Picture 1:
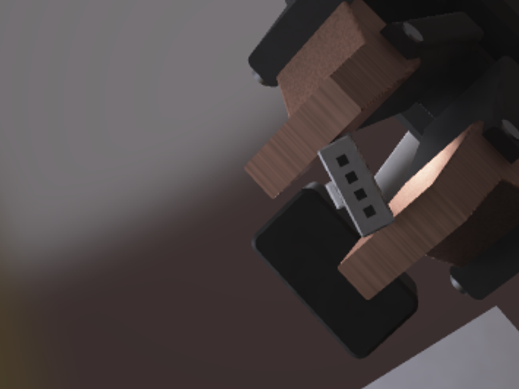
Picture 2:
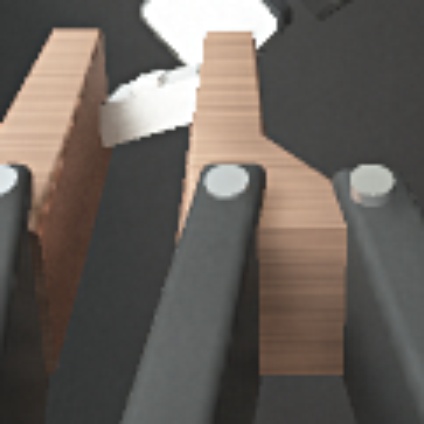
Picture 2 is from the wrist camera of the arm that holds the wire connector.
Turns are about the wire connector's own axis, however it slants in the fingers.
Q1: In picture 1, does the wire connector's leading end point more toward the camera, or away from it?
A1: toward
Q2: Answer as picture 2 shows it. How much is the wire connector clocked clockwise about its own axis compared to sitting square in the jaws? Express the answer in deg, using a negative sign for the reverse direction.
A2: -16
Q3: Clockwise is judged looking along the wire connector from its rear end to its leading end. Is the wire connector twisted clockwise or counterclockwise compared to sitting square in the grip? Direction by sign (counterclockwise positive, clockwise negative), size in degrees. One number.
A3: 16
